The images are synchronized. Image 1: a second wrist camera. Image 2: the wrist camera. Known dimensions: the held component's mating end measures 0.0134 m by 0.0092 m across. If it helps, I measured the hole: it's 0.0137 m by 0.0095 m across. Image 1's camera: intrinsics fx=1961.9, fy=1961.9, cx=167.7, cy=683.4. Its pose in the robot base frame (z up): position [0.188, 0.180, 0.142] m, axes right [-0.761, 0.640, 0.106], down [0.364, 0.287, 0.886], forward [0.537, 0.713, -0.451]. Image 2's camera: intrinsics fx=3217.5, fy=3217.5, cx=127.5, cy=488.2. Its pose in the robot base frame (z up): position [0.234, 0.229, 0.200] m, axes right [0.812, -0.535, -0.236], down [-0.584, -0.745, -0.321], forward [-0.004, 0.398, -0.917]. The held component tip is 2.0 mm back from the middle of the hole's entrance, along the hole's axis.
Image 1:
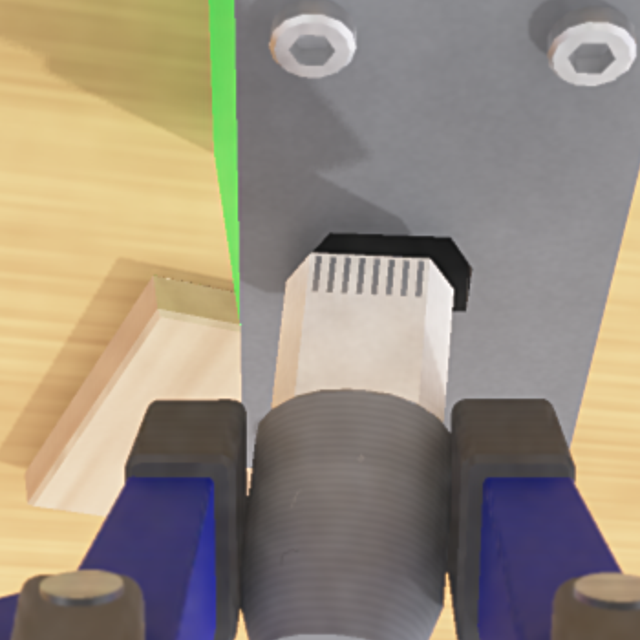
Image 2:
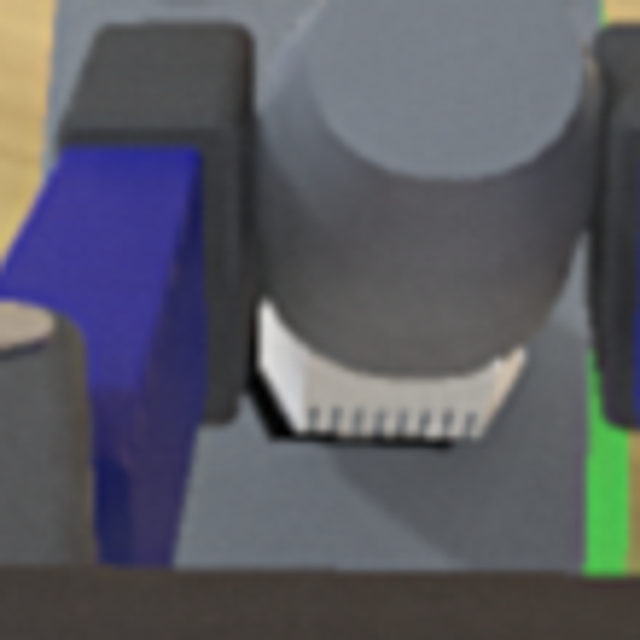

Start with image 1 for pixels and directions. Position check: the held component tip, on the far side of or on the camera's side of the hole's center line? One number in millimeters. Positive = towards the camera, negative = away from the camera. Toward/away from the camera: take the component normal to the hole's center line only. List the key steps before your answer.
Image 1: tip at (369, 290), hole at (386, 272)
Image 2: tip at (389, 353), hole at (363, 361)
Let g be the gap along the axis, d the offset away from image 1's camera, and s the offset to the right in image 1
s ≈ -1.3 mm
In image 1 it looks 1.4 mm out along the axis: 0.78 g + 0.62 d = 1.4
In image 2 it looks 0.5 mm out along the axis: 0.35 g + 0.93 d - 0.02 s = 0.5
Solving: g = 2.0 mm, d = -0.2 mm
Final answer: 0.2
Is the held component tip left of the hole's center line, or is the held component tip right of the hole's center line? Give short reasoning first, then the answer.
Tip at (369, 290), hole at (386, 272)
Gap along the axis ≈ 2.0 mm
Pushed straight in, it lands at (370, 270)
Its miss has a component of 16.5 px left
Scale that way ≈ 12.34 px/mm
Offset = 16.5 / 12.34 = 1.3 mm
Final answer: Left
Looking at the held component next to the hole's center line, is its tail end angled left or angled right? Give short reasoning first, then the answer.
Tip at (369, 290)
30 mm back along its center line: (338, 614)
If it were straight, that would be at (355, 614)
The difference has a component of 16.9 px left
At about 13.52 px/mm, that's 16.9 / 13.52 = 1.2 mm
Its tail end leans asin(1.2 / 30) = 2° that way, so its tip points right
Final answer: Left
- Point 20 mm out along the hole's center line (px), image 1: (378, 480)
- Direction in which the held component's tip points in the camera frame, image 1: [0.12, -0.89, 0.44]
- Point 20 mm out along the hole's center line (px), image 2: (371, 212)
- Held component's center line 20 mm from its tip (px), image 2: (418, 199)
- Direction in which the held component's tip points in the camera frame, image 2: [0.01, 0.32, 0.95]
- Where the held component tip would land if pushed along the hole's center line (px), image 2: (388, 366)
